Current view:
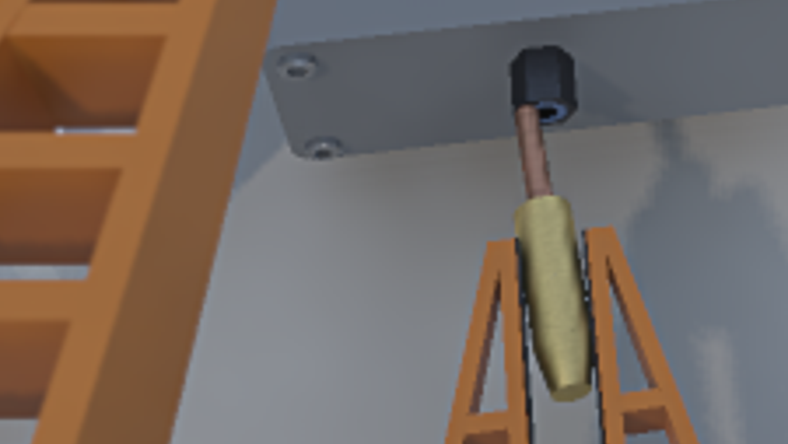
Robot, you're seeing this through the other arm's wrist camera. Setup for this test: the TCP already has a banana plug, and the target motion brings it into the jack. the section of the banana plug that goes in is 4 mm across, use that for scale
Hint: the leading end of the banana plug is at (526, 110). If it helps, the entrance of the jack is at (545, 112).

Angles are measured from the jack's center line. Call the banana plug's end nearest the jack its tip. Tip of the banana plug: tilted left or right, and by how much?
Left by 5°

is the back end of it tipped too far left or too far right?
right

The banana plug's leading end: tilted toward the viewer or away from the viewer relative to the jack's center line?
Away

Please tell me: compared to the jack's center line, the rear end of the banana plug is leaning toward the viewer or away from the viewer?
Toward

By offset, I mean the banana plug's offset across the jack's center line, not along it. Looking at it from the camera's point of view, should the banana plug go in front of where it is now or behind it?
behind

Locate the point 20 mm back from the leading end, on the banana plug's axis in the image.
(544, 223)

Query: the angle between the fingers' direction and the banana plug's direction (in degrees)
6

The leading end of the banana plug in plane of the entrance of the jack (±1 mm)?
Yes

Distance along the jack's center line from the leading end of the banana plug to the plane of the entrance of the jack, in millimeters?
0.3 mm

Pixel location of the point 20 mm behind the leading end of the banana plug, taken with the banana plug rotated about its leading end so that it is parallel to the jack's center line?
(534, 230)

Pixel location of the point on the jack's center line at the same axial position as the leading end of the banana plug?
(545, 114)

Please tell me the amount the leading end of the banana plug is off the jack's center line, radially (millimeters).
3.8
